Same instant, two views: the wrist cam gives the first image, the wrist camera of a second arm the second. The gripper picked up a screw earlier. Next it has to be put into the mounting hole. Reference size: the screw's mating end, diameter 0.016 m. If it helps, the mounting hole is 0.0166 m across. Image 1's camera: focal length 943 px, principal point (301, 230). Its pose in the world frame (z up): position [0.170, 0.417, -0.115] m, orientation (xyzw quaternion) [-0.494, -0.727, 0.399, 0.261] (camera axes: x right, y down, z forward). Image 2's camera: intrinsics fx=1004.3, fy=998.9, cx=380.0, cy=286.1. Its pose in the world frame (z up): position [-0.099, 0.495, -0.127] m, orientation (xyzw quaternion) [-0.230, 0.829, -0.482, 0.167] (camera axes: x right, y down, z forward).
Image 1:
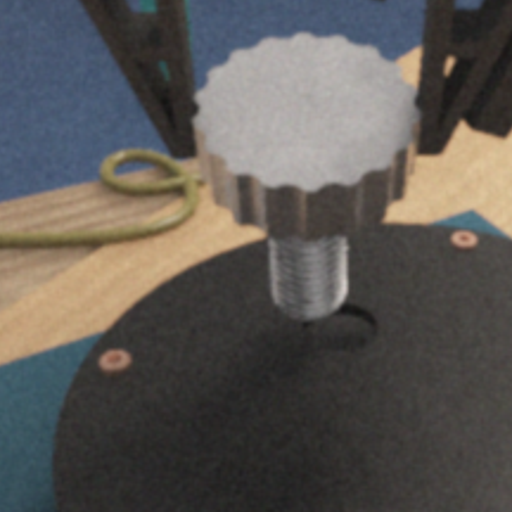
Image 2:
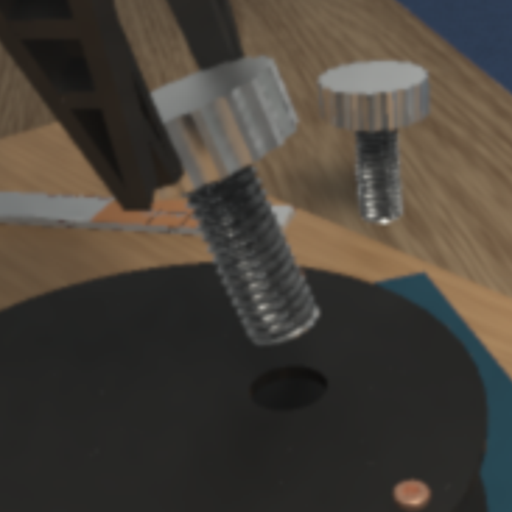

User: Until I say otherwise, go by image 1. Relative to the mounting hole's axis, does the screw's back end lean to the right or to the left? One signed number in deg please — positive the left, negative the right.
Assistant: 0

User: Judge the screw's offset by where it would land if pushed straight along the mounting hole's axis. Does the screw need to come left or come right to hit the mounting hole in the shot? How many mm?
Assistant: Right, 6.8 mm

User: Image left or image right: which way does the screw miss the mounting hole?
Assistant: Image left

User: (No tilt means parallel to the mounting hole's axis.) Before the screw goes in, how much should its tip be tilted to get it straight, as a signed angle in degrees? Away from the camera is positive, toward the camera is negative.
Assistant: -17°

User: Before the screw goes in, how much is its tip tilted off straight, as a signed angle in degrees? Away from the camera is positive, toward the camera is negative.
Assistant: +17°

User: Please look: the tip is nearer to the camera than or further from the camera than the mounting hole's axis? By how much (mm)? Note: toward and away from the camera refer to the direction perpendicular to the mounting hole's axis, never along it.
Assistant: Nearer, 1.6 mm

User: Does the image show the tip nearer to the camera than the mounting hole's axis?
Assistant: Yes

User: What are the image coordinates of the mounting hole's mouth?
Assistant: (340, 326)

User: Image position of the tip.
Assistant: (308, 290)

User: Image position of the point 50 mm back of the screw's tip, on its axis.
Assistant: (306, 118)

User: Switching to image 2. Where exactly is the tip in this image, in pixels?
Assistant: (285, 326)

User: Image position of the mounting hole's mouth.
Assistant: (288, 387)

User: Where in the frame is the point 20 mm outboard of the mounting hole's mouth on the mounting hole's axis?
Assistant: (278, 305)

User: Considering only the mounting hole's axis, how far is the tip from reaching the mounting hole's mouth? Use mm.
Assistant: 10.8 mm

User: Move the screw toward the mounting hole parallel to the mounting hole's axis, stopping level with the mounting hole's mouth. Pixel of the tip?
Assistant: (290, 369)

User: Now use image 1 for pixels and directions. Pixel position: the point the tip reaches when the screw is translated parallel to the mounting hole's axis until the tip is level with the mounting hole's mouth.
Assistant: (309, 330)
